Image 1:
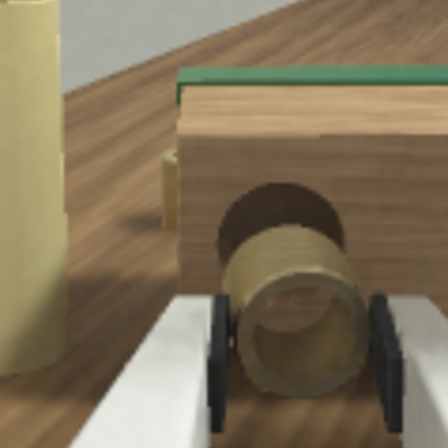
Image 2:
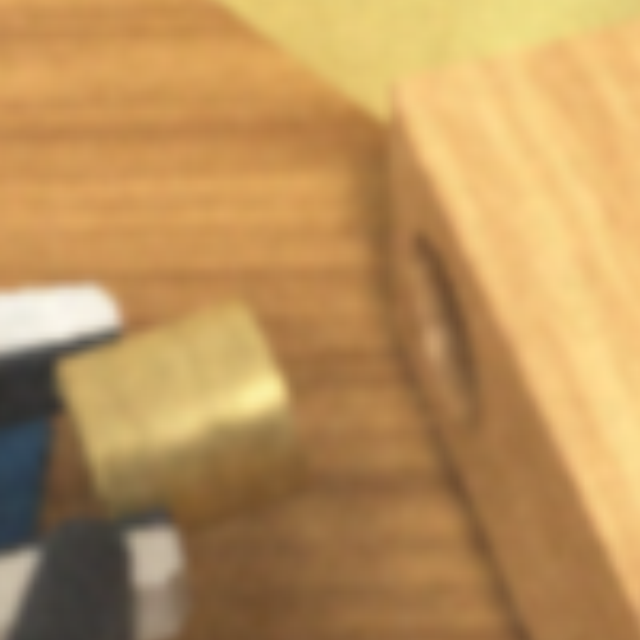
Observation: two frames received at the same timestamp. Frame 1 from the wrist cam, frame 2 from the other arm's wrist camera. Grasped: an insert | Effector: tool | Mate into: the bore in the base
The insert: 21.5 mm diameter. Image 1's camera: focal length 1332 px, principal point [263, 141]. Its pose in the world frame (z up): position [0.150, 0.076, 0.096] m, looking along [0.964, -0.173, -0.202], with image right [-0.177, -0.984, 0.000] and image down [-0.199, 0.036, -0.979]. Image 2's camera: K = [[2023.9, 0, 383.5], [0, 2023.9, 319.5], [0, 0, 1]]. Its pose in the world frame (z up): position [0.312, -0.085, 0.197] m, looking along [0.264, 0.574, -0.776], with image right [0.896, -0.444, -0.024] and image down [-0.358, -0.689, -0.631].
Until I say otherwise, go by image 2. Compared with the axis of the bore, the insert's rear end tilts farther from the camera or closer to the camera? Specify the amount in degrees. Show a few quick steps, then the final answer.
If it were straight, the insert would be seen about 83° from end-on
It's seen about 83° from end-on
Its rear end leans 83 - 83 = 0°
So: 0 degrees

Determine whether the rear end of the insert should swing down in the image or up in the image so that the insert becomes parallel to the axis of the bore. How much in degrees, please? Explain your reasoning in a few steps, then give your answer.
Leading end at [271, 395]
20 mm back along its center line: [90, 463]
If it were straight, that would be at [84, 447]
The difference has a component of 17.3 px down in the image
At about 9.75 px/mm, that's 17.3 / 9.75 = 1.8 mm
Its rear end leans asin(1.8 / 20) = 5° that way, so its leading end points up in the image
So: Up, 5 degrees

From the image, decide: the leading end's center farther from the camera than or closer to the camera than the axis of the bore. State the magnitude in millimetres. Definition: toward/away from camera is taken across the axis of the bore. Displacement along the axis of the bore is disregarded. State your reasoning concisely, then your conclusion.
Image 2: leading end at [271, 395], bore at [445, 335]
Image 1: leading end at [287, 288], bore at [281, 244]
Let g be the gap along the axis, d the offset away from image 2's camera, and s the offset downward in image 2
s ≈ 1.2 mm
In image 2 it looks 19.2 mm out along the axis: 0.98 g + 0.21 d = 19.2
In image 1 it looks -0.3 mm across the axis (right is positive): -0.73 d + 0.68 s = -0.3
Solving: g = 19.3 mm, d = 1.5 mm
So: Farther, 1.5 mm

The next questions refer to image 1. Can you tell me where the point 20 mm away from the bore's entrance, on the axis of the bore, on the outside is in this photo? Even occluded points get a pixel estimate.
[287, 278]

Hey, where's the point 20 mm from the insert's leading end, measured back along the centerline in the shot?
[304, 335]

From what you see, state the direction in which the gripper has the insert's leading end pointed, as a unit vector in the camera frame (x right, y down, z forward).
[-0.11, -0.25, 0.96]

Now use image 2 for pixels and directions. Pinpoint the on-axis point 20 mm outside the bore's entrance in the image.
[263, 385]

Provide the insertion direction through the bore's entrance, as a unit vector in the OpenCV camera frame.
[0.95, -0.26, 0.18]

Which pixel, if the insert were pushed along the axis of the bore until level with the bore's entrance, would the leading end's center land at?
[445, 347]

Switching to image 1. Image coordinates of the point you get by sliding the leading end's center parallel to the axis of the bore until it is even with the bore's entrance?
[281, 254]
